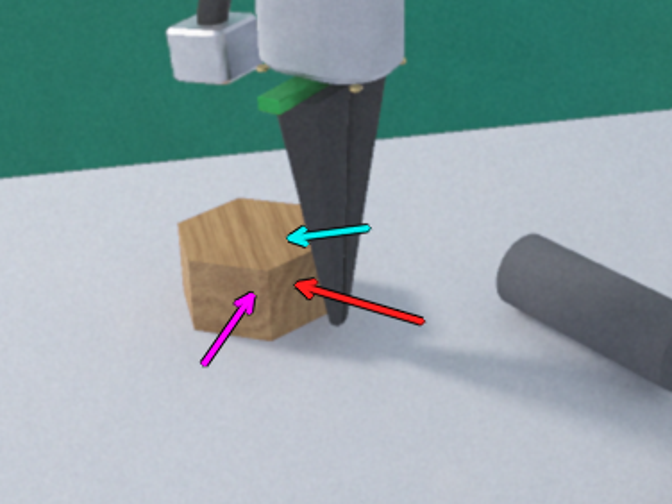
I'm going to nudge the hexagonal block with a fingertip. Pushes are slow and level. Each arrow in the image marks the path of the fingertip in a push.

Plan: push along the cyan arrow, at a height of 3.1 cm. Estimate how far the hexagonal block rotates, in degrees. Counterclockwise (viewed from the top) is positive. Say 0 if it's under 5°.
0
